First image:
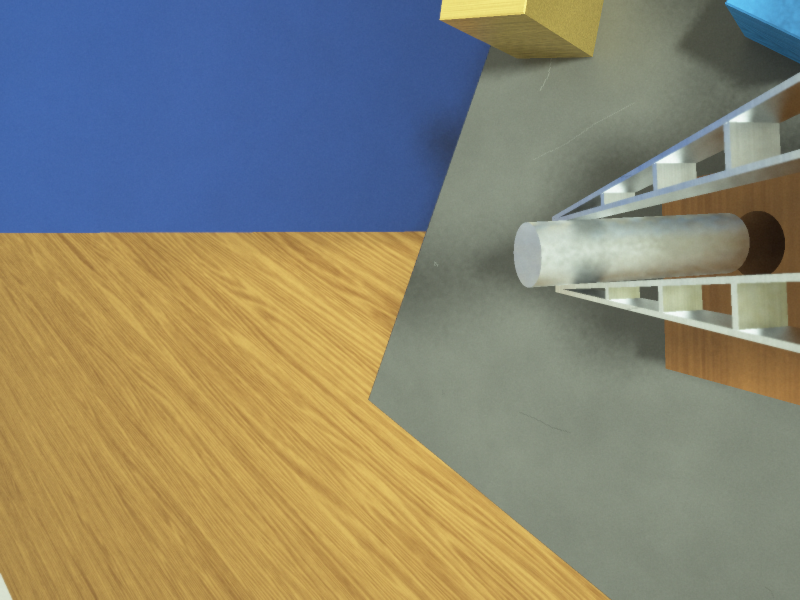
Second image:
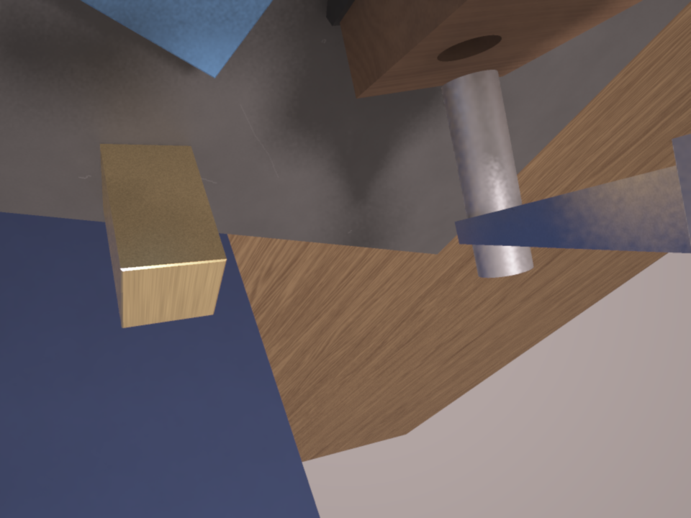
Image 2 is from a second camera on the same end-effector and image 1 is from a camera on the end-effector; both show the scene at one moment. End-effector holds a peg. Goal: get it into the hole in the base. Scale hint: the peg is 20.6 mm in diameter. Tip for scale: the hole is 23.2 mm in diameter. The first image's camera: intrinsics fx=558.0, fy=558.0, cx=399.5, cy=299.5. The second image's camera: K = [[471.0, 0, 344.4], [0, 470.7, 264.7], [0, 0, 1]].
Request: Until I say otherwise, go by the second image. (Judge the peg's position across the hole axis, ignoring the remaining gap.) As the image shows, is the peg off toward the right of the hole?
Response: No
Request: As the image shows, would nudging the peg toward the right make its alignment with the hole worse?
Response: No
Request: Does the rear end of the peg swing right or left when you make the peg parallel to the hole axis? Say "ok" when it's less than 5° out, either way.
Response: ok
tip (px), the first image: (725, 243)
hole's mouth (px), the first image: (755, 244)
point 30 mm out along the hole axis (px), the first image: (678, 249)
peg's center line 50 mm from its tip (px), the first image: (592, 251)
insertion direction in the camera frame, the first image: [0.98, -0.07, 0.20]
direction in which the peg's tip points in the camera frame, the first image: [0.98, -0.07, 0.20]
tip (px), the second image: (469, 80)
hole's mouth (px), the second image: (468, 49)
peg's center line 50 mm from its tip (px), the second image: (494, 213)
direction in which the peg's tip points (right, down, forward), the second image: [-0.22, -0.97, -0.11]
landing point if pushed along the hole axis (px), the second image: (463, 51)
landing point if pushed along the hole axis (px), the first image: (751, 241)
